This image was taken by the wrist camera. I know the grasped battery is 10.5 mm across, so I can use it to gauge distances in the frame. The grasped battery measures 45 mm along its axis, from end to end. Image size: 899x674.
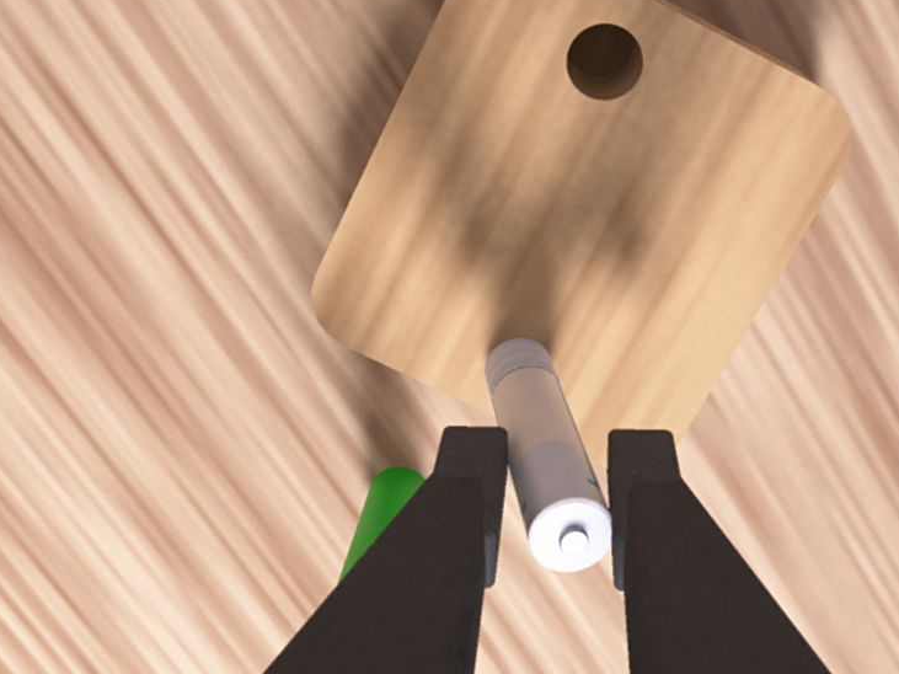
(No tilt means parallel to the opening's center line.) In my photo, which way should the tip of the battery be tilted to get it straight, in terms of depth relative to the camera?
Away from the camera
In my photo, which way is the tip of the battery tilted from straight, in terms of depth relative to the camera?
Toward the camera
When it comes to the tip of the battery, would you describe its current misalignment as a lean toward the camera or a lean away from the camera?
Toward
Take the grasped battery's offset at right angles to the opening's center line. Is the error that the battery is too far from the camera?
Yes
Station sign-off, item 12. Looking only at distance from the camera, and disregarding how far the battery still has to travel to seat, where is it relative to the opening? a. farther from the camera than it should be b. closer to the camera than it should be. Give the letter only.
a
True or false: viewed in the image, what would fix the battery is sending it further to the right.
True
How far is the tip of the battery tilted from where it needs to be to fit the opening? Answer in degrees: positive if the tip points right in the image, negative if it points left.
-11°
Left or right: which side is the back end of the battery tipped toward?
Right
